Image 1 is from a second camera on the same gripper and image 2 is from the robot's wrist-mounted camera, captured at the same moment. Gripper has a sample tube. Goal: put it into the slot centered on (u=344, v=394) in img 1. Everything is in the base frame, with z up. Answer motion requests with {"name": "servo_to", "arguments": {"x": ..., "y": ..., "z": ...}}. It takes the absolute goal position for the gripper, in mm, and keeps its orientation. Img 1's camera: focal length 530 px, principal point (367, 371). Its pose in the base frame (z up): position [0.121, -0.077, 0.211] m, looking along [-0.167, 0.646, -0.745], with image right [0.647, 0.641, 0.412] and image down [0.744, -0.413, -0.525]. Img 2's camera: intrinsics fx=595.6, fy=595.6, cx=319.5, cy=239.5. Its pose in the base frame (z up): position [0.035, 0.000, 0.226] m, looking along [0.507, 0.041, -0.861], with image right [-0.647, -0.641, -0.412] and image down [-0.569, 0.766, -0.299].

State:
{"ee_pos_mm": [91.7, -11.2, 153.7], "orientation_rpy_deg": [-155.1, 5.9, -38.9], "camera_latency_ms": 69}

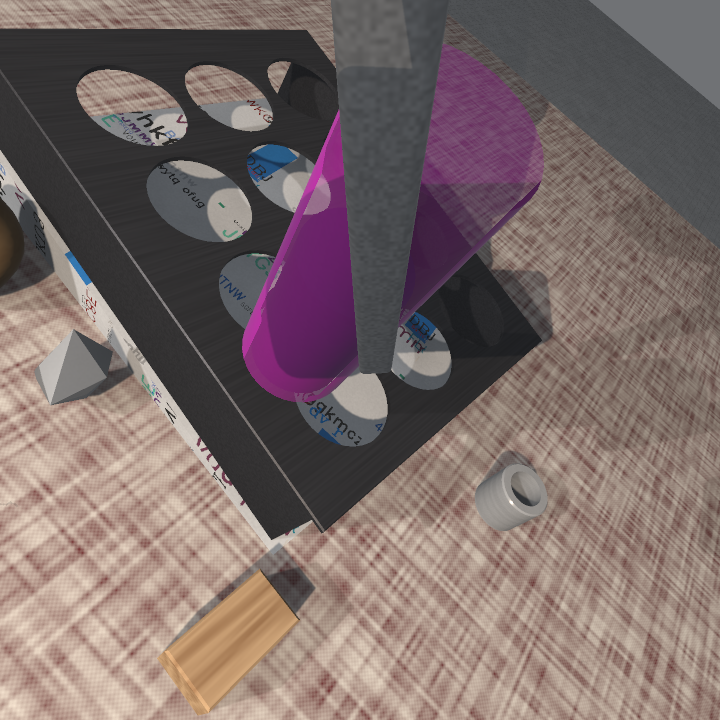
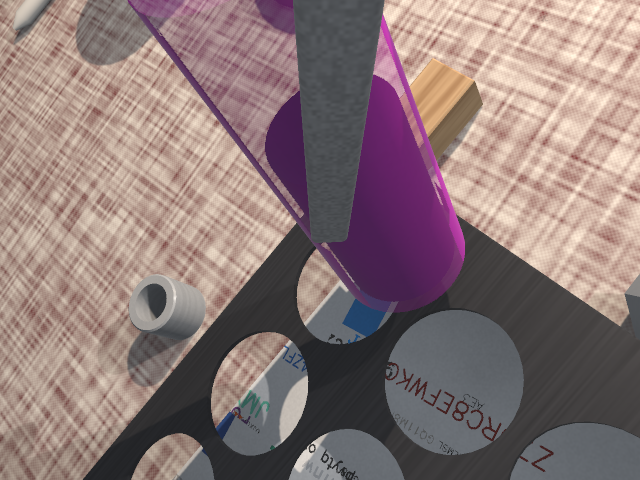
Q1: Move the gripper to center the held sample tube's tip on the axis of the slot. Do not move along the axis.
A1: {"name": "servo_to", "arguments": {"x": 105.8, "y": 1.8, "z": 151.8}}
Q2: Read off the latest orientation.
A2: [-155.1, 5.9, -38.9]
